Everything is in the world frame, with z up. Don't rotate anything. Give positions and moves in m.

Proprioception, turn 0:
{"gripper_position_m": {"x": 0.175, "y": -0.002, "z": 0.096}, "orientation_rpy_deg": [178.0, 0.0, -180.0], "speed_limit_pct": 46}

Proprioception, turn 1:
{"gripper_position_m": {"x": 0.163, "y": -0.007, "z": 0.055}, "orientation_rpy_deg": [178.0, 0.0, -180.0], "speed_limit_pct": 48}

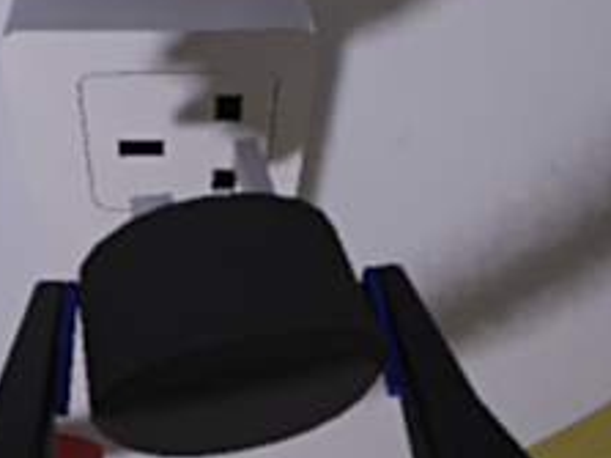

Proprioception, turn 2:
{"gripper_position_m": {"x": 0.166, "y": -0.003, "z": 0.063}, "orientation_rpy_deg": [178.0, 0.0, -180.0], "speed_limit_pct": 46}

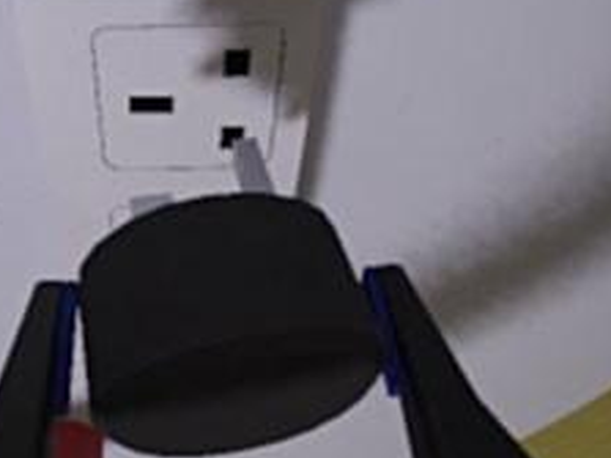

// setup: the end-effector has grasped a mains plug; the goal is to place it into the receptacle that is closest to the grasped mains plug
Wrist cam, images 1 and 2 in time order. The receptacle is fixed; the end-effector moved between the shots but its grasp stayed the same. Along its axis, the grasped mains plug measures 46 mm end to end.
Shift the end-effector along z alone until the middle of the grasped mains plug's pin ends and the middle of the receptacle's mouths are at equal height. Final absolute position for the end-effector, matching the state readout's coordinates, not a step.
{"x": 0.166, "y": -0.003, "z": 0.042}
